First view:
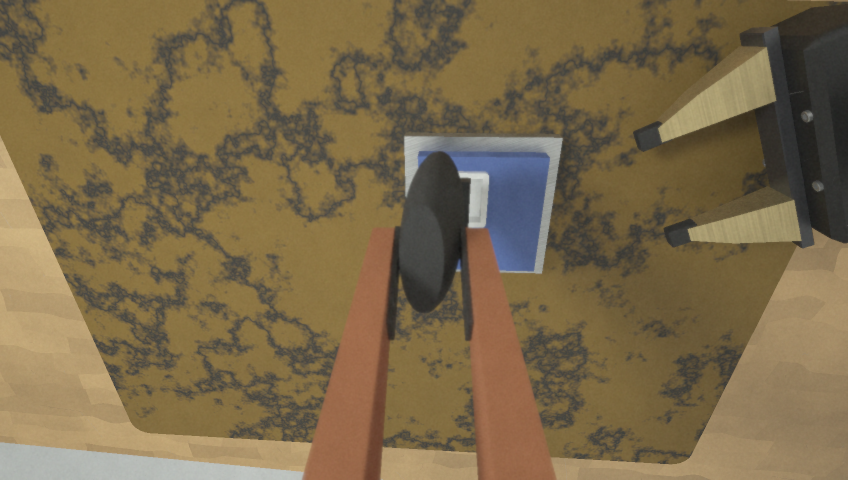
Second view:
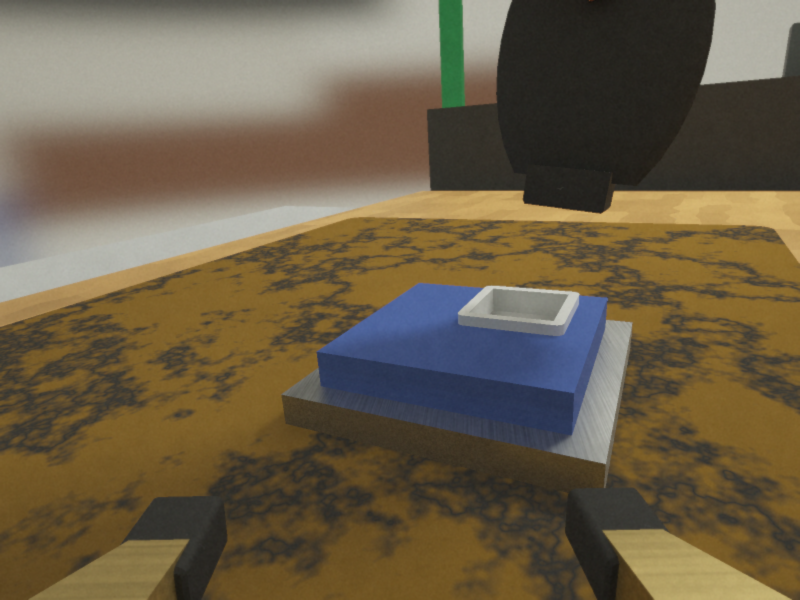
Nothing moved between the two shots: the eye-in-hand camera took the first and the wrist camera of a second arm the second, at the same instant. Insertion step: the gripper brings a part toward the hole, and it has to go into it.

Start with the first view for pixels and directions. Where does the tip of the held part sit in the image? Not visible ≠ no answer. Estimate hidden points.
(446, 200)
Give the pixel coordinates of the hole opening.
(458, 201)
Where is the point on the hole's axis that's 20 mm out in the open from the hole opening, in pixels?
(459, 215)
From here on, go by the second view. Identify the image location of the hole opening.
(520, 303)
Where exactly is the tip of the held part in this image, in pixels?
(567, 206)
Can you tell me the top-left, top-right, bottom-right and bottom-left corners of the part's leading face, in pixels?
(524, 203), (539, 200), (608, 209), (600, 213)
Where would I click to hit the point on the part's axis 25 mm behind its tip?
(583, 119)
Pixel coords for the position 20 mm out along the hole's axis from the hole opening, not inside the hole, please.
(521, 241)
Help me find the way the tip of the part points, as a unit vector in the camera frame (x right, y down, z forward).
[-0.09, 0.96, 0.28]
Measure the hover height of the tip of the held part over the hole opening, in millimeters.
29
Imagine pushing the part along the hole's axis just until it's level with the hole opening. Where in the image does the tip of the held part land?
(563, 299)
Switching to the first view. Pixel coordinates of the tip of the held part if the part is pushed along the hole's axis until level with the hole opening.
(446, 179)
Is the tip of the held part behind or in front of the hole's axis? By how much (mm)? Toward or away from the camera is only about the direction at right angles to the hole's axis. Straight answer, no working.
13 mm in front
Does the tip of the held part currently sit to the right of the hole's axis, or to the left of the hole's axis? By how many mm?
6 mm left
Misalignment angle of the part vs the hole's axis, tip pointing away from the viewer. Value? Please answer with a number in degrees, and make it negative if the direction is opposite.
8
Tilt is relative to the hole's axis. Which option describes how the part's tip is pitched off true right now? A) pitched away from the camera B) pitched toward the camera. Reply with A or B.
A
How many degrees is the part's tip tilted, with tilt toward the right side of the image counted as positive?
5°
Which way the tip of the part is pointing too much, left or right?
It points too much to the right.
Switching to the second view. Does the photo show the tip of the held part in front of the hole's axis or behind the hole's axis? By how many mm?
4 mm behind
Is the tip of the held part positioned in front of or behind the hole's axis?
Behind
